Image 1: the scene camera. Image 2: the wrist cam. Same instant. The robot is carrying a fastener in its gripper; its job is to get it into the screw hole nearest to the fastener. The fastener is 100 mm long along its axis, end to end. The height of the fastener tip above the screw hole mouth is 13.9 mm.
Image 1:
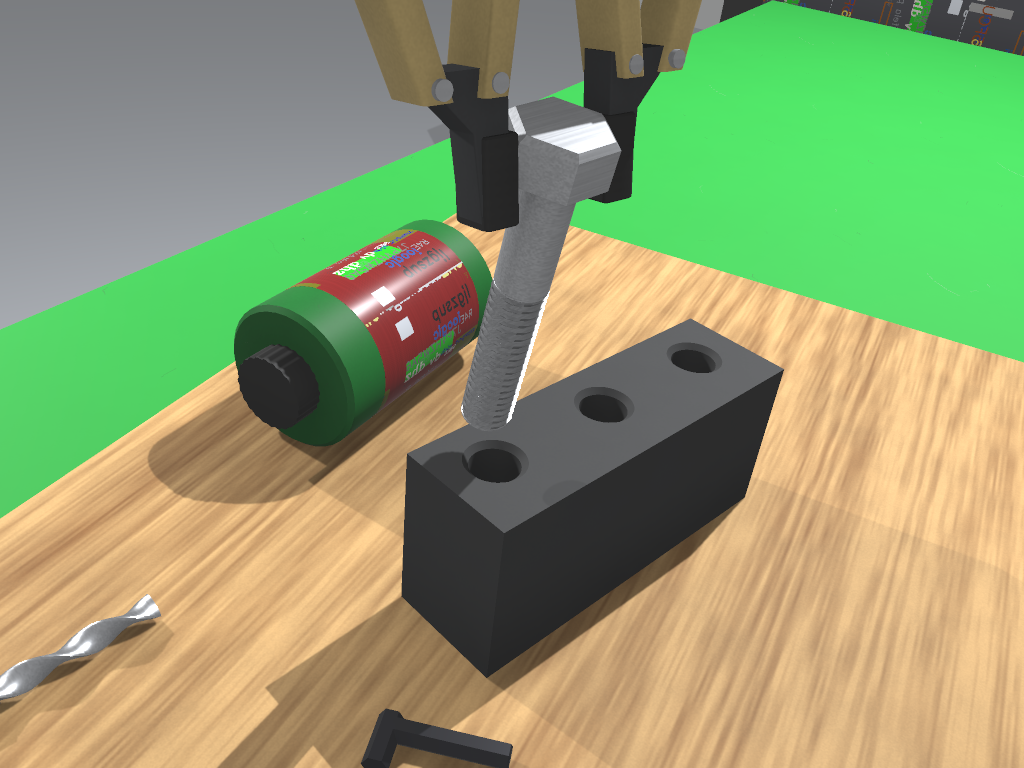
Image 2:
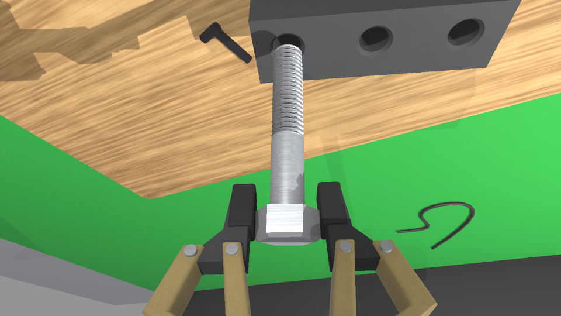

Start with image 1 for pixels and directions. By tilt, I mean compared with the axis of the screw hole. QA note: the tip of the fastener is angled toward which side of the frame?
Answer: Left
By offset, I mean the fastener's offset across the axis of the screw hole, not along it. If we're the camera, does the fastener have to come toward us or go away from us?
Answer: toward us
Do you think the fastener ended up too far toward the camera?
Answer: No
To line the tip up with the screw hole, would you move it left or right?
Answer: Right
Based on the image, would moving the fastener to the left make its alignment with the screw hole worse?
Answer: Yes
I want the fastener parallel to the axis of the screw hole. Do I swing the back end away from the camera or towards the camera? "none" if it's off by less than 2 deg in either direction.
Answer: Away
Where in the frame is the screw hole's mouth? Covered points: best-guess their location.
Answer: [495, 460]
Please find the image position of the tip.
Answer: [485, 413]
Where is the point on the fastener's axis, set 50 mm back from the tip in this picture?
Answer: [520, 288]
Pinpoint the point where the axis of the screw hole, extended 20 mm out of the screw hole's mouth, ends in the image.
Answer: [501, 408]
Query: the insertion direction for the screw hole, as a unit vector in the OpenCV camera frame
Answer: [-0.09, 0.82, 0.57]
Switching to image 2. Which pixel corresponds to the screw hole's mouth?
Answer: [287, 48]
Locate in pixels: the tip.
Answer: [287, 53]
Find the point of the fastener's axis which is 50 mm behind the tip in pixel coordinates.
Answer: [287, 135]
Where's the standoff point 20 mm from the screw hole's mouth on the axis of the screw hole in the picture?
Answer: [287, 71]
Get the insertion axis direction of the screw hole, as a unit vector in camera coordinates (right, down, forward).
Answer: [-0.01, -0.82, 0.58]
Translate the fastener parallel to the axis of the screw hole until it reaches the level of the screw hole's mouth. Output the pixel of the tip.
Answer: [287, 38]
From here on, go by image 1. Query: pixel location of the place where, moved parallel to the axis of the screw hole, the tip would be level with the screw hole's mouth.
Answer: [482, 448]
